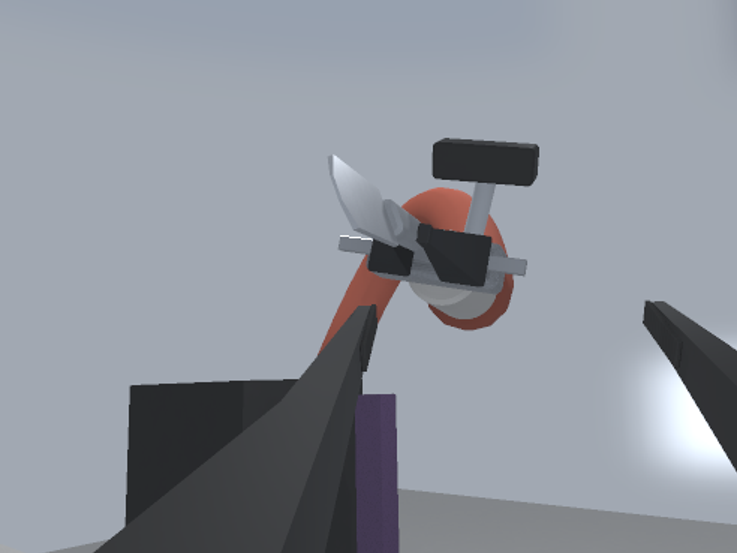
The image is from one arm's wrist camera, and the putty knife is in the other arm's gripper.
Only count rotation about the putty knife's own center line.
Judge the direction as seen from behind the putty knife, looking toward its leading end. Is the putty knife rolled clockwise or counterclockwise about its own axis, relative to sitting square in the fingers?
Clockwise

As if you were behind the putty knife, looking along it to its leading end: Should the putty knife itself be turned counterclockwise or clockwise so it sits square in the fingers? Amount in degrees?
Counterclockwise, 28°
